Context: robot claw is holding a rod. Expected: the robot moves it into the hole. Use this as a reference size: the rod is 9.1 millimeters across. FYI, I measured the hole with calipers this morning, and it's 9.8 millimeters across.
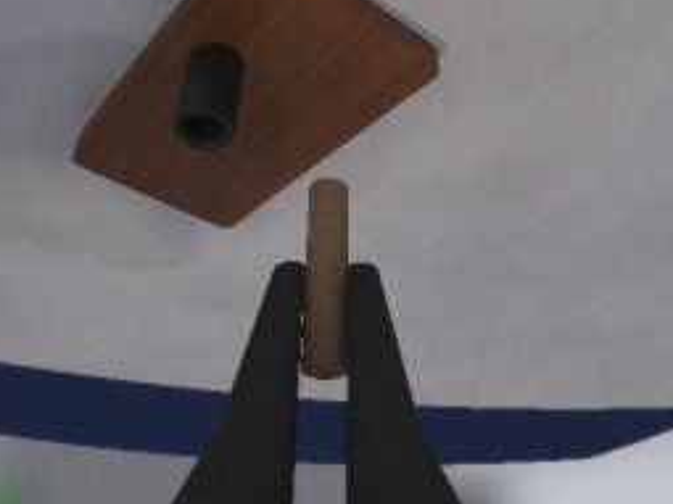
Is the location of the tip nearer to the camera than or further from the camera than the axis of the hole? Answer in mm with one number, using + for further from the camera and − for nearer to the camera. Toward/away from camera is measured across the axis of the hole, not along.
5.3
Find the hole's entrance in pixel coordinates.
(203, 130)
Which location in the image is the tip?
(328, 189)
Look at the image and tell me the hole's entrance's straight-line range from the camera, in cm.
15.5 cm
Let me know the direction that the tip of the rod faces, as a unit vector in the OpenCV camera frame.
[0.00, -0.83, 0.55]
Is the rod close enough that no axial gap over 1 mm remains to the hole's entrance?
No
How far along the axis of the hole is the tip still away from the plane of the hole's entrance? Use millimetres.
9.1 mm
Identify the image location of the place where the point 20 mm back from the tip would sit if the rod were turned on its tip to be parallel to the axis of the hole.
(326, 266)
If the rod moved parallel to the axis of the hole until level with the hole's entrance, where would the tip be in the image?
(329, 158)
